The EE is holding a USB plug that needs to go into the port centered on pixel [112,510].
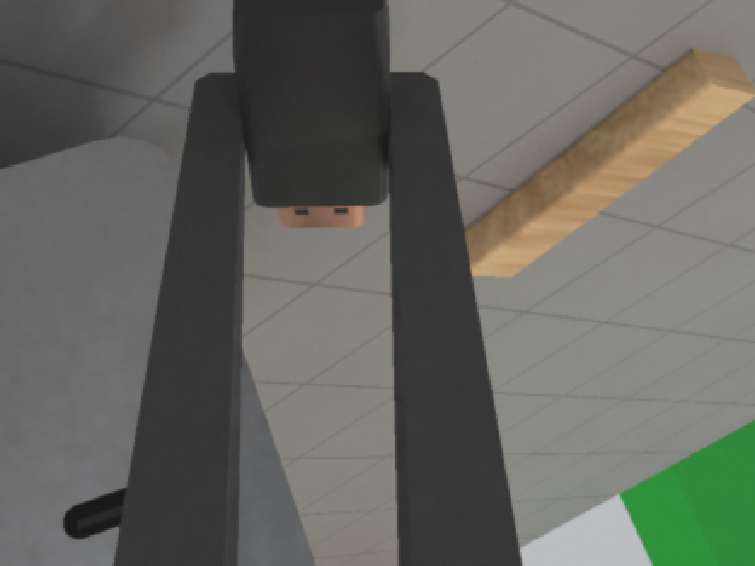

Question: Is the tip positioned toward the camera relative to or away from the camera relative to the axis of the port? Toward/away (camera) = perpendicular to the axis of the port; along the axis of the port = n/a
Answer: away

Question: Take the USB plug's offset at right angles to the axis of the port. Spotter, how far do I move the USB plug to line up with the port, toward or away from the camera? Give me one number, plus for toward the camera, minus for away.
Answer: +20.4 mm

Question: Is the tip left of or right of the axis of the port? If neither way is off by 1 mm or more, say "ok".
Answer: right

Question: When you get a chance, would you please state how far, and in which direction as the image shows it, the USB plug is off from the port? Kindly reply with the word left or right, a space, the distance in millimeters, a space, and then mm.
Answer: right 23.5 mm

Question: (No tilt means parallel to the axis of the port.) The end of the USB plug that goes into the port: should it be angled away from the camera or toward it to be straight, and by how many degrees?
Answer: Away from the camera, 4°

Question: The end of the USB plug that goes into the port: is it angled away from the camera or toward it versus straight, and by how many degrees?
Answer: Toward the camera, 4°

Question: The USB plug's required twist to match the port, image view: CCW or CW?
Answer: CCW

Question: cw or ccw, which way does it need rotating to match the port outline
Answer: ccw

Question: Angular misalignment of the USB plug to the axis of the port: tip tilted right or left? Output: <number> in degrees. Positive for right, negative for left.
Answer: 1

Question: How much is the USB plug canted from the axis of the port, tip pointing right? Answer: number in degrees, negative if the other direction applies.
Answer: 1
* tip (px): (322, 217)
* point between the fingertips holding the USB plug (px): (316, 83)
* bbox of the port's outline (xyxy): [62, 482, 160, 539]
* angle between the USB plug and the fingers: 94°
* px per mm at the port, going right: 11.4
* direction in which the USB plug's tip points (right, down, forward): [0.03, 0.59, 0.80]
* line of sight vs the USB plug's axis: 30°
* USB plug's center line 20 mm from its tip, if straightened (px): (322, 110)
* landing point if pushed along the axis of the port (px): (322, 254)
